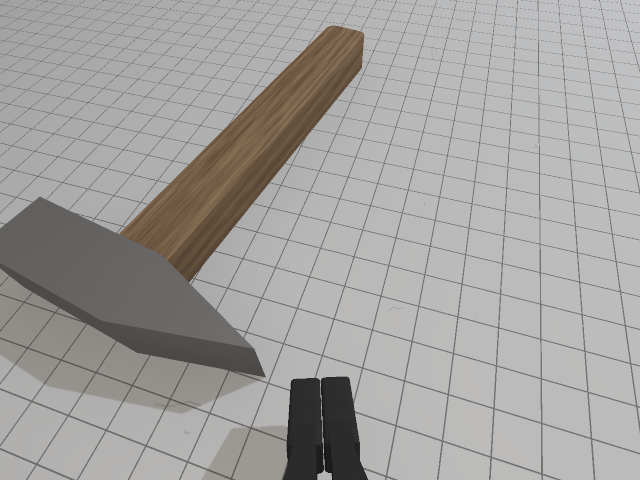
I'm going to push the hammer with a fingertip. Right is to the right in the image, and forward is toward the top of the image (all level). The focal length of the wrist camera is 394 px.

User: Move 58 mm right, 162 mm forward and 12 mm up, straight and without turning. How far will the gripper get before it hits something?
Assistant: All the way

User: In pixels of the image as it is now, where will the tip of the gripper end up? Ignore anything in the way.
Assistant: (428, 70)

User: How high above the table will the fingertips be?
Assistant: 31 mm
